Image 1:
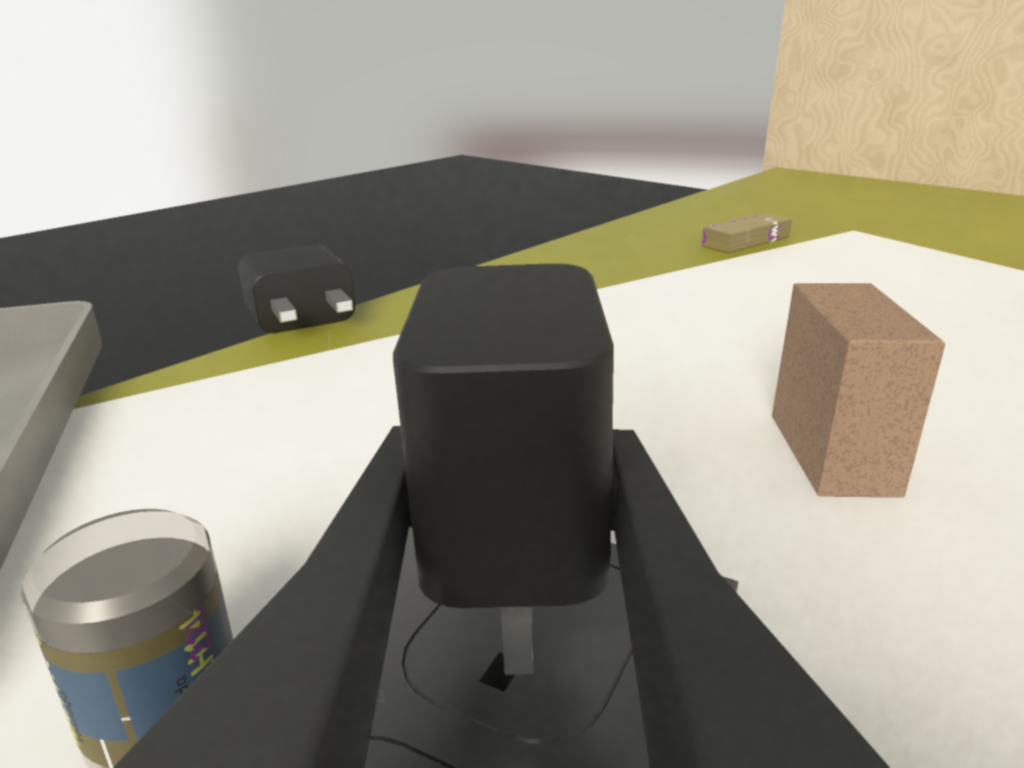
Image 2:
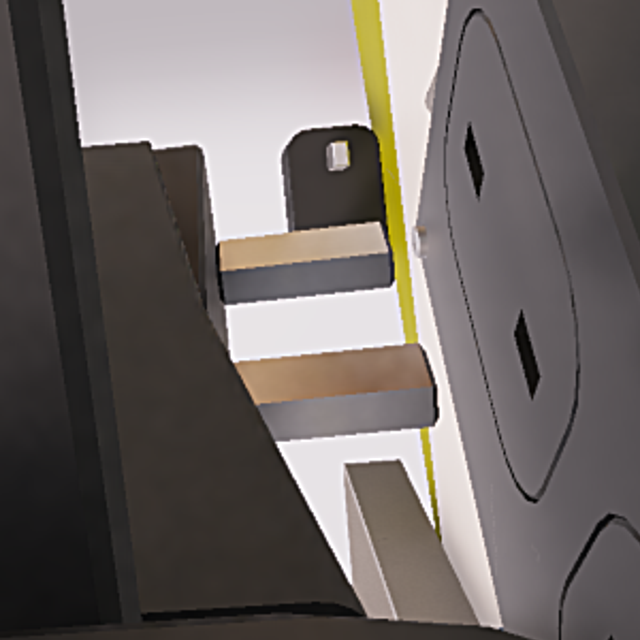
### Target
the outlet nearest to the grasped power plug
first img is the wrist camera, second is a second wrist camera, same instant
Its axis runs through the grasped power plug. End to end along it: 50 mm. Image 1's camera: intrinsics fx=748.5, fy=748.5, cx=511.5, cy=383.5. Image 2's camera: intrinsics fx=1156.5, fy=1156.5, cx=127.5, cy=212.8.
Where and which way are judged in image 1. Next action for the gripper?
Swing the grasped power plug's back end 2° right, pivoting on its tip. Twist it 27° clockwise, as seen from its back end. Shift the grasped power plug 2.1 mm right and 5.8 mm away from the camera. Then push it straight in.
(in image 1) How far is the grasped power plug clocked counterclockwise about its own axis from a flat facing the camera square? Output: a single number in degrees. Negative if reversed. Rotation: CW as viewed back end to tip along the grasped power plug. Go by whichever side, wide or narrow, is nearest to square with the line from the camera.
-2
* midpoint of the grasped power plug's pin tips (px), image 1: (519, 607)
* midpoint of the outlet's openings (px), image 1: (532, 626)
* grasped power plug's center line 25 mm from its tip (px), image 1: (512, 471)
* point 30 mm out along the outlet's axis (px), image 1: (533, 477)
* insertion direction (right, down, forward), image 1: [0.01, 0.90, 0.44]
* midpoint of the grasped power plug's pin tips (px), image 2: (409, 312)
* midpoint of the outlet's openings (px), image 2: (498, 251)
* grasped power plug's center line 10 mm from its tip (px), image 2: (298, 324)
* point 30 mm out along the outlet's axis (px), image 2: (179, 281)
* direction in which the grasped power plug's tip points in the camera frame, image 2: [0.99, -0.12, -0.11]
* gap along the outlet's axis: 9.4 mm
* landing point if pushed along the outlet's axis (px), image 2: (514, 303)
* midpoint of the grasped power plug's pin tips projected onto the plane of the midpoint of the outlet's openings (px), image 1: (519, 651)
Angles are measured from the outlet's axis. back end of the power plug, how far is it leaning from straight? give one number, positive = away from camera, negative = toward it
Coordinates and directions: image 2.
+2°
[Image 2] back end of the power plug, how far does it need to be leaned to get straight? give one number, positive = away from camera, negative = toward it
-2°
